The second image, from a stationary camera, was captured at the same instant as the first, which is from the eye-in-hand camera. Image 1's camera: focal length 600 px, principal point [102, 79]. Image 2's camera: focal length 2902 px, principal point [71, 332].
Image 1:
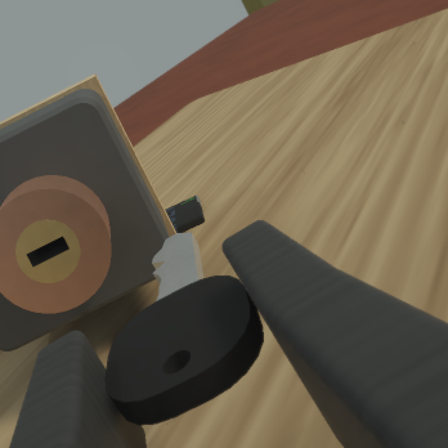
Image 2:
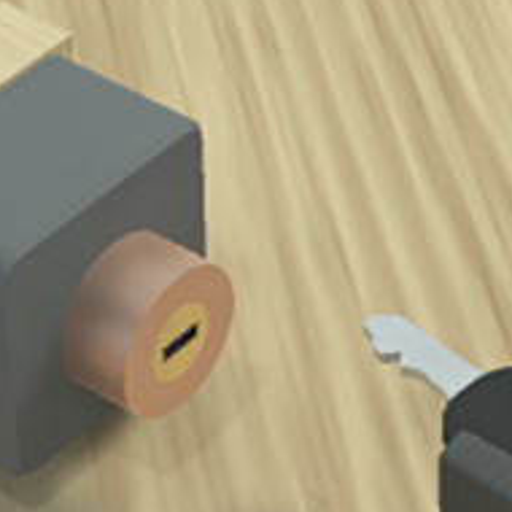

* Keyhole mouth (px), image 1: [48, 251]
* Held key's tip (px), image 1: [174, 241]
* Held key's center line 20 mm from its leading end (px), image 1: [178, 294]
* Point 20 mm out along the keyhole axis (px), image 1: [39, 287]
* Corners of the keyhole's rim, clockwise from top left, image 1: [26, 254], [62, 235], [69, 248], [33, 267]
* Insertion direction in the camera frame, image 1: [-0.01, -0.06, 1.00]
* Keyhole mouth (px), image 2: [180, 342]
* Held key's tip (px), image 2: [368, 324]
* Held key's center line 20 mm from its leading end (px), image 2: [455, 385]
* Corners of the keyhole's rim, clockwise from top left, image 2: [162, 349], [197, 320], [198, 335], [162, 364]
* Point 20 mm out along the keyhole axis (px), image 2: [274, 393]
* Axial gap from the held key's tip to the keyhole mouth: 19 mm
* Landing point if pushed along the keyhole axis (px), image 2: [280, 279]
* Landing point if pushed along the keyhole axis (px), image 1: [163, 214]
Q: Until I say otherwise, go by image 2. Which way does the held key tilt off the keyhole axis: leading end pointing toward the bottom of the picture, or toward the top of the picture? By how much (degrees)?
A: 7° up
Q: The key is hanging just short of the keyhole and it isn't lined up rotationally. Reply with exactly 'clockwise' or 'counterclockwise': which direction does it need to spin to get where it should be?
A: clockwise
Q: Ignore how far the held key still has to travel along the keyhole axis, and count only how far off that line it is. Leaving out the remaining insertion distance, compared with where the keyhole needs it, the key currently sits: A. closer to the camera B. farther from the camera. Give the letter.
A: B
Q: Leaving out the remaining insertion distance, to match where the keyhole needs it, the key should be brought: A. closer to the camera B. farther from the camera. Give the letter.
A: A
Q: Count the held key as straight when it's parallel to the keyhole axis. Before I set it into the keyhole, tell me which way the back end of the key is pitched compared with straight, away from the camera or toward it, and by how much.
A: Toward the camera by 3°
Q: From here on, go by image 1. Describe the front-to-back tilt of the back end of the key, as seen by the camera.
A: Leaning away from the camera
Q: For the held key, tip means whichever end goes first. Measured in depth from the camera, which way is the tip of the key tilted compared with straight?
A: Toward the camera
